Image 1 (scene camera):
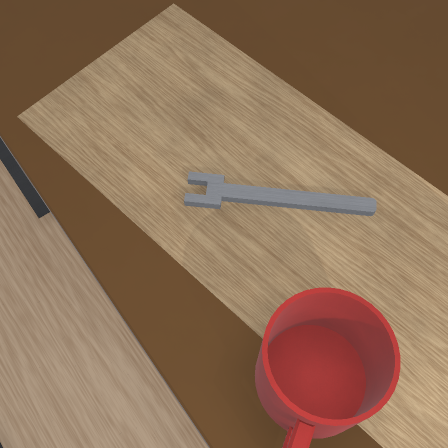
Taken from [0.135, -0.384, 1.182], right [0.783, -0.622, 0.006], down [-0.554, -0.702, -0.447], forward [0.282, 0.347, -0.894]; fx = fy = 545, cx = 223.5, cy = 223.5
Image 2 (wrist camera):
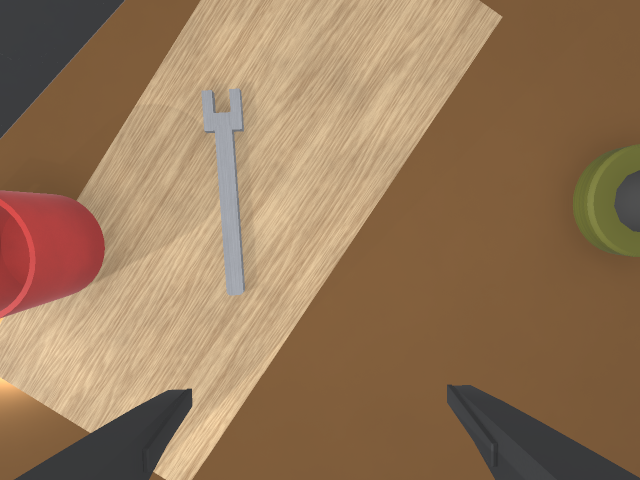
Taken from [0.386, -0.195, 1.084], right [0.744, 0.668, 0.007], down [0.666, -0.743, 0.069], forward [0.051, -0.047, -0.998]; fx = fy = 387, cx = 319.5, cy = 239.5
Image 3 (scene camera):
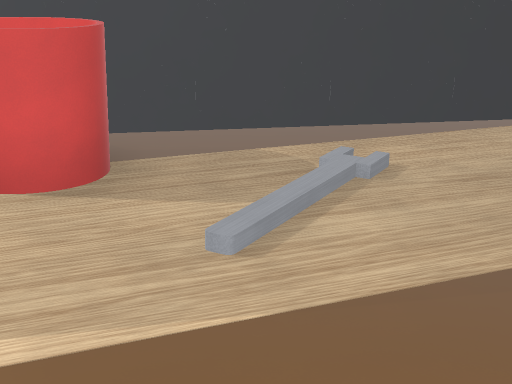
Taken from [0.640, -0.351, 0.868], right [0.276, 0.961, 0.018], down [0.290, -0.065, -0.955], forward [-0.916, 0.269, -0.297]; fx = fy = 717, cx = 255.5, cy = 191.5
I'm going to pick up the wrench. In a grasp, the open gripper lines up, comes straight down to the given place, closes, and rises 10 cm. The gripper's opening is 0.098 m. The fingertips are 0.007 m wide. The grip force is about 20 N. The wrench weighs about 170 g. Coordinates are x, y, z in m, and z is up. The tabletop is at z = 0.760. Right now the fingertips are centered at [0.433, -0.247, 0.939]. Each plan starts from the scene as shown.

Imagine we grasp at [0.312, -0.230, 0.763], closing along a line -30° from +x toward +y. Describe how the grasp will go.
A finger hits the wrench on the way in.

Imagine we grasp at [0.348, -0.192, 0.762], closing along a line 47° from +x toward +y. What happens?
A finger hits the wrench on the way in.

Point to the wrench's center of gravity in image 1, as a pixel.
[271, 197]

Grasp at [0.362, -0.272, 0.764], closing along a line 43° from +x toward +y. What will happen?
It's held firmly, and lifts cleanly.

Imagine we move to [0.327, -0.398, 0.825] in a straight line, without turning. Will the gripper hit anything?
No

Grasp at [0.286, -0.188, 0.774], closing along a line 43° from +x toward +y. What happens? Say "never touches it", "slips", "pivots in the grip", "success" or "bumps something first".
never touches it

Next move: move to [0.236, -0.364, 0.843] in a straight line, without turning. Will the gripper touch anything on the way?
No.

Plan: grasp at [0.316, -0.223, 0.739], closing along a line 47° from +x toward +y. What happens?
A finger hits the table on the way in.

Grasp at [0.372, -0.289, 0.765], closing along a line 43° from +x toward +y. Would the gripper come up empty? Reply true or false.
false

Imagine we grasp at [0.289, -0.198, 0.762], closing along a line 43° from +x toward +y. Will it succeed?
Yes.

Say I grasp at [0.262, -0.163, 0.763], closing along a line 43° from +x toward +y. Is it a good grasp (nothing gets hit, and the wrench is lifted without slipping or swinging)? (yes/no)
no

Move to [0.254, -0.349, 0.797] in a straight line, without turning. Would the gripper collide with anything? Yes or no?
Yes
